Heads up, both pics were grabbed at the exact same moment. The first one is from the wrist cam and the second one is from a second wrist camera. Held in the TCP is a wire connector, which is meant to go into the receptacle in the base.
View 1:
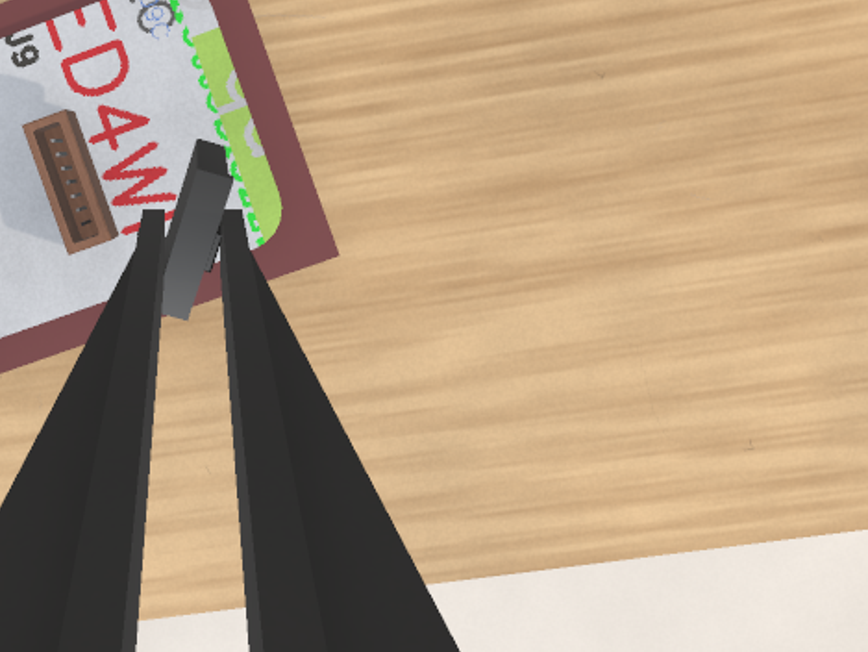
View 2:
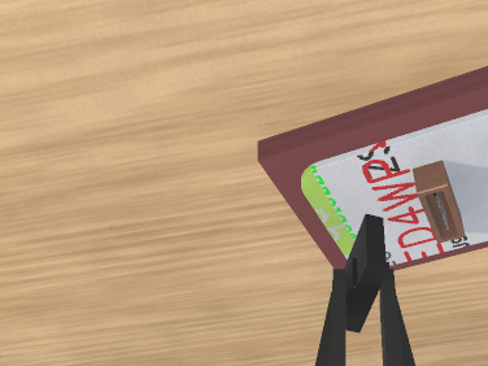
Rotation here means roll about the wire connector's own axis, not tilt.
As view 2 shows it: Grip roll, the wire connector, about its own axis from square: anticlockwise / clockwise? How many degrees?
clockwise, 17°

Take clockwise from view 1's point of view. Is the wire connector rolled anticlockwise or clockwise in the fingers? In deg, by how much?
clockwise, 17°

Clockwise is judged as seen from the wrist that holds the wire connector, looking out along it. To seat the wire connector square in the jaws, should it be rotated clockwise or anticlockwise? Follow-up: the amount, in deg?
anticlockwise, 17°
